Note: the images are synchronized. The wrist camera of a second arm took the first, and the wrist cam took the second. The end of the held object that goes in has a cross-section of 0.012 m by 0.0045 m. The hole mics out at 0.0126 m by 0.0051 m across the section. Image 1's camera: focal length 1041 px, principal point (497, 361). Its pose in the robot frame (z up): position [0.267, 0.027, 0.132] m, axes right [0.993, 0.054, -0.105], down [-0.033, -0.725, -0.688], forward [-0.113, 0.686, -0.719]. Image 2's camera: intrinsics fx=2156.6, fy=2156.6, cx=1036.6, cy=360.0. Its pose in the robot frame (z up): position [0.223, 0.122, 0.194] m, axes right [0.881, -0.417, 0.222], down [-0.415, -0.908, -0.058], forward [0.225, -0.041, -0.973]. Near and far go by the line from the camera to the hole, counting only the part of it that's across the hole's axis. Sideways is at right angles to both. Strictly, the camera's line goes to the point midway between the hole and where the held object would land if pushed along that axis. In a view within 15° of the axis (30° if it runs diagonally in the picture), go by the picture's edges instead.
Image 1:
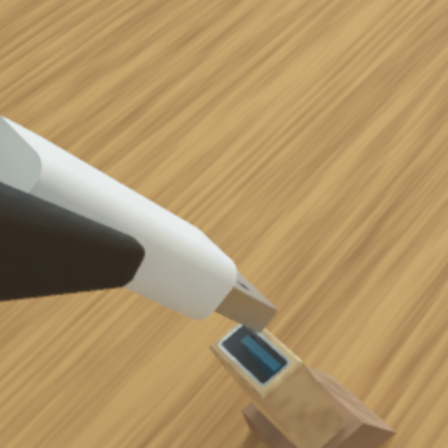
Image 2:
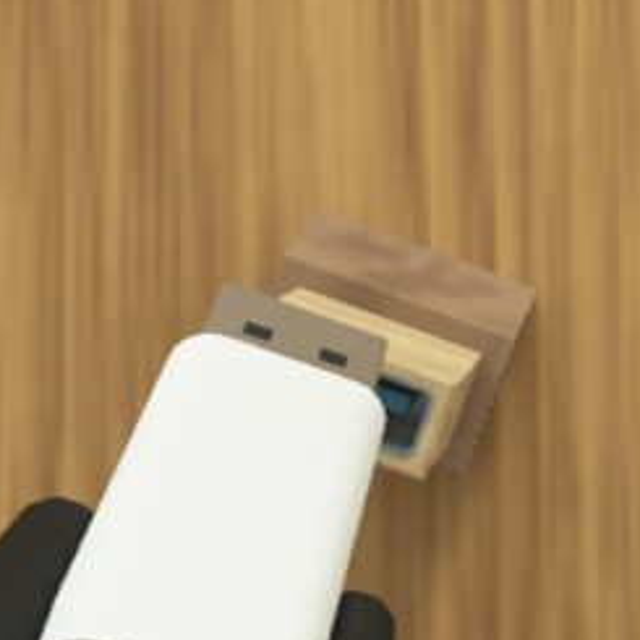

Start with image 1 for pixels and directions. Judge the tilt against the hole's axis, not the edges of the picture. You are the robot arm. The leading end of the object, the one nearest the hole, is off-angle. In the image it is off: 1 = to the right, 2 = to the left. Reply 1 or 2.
1
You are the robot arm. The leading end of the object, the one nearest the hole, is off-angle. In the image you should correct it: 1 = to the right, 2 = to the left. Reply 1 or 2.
2
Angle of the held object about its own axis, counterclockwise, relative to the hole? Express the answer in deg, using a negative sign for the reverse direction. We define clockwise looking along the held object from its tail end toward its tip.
-2
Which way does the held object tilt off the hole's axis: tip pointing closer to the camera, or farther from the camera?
Farther
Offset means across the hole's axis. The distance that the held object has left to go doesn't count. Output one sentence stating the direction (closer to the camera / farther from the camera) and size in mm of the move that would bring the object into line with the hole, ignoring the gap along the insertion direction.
Move it 4.2 mm closer to the camera.
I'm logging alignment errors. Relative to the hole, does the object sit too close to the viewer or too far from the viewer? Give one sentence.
It sits too far from the viewer.
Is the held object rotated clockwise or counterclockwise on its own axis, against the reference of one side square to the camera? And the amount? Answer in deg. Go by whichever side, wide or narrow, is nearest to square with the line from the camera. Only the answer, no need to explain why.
Clockwise, 13°
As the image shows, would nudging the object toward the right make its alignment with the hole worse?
Yes
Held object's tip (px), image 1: (247, 300)
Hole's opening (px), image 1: (253, 353)
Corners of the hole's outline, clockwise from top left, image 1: (219, 344), (245, 323), (289, 362), (263, 385)
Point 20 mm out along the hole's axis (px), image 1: (190, 268)
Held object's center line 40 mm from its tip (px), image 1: (42, 193)
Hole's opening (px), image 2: (339, 396)
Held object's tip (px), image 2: (298, 334)
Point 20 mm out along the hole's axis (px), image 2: (290, 439)
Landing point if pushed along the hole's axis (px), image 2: (312, 325)
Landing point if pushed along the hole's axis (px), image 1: (263, 323)
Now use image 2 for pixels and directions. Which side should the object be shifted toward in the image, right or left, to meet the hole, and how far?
Right, 1.7 mm
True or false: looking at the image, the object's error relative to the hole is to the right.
False
